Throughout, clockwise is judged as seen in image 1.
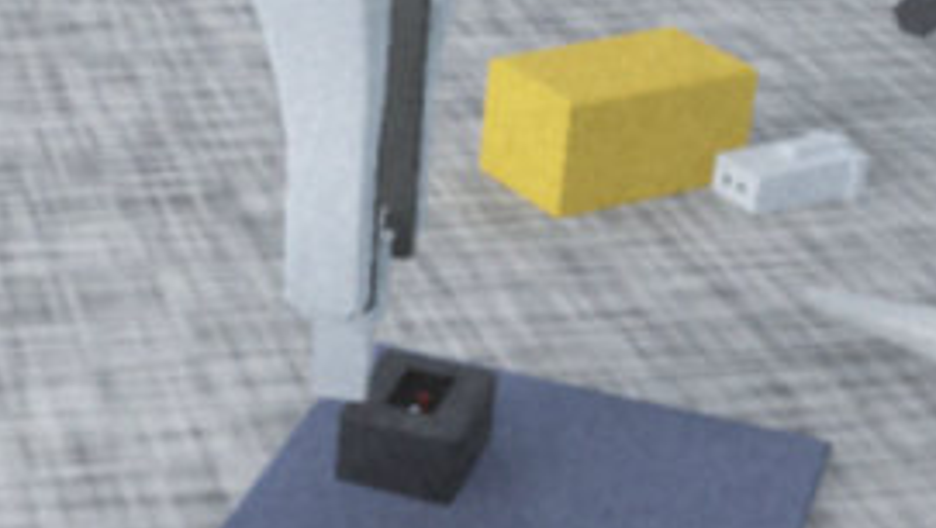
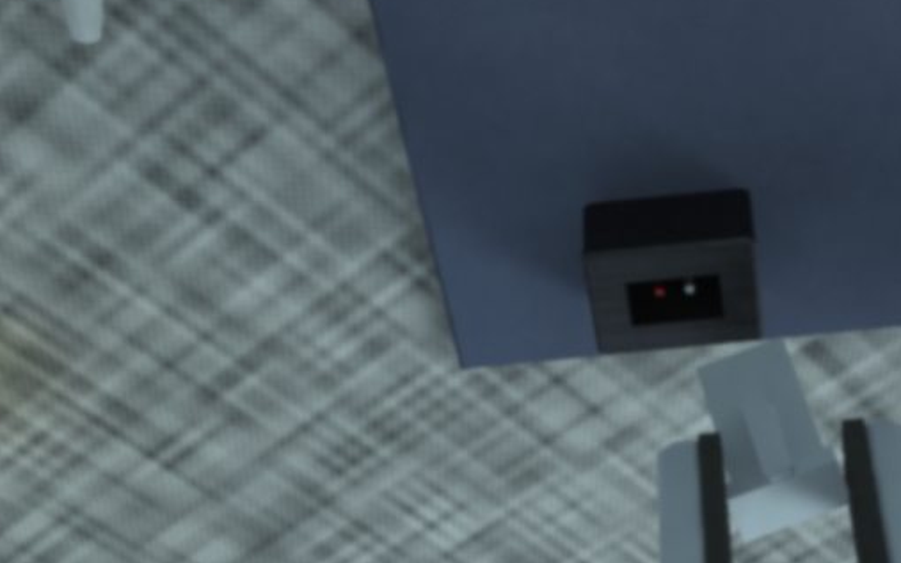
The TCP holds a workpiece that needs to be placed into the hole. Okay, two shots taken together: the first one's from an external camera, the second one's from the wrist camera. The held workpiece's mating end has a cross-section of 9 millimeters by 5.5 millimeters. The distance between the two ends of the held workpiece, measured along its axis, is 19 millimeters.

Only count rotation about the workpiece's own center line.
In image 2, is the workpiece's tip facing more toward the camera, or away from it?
Away

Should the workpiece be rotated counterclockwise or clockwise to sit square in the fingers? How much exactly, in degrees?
12° clockwise

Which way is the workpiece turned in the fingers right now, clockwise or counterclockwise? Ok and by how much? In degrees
12° counterclockwise
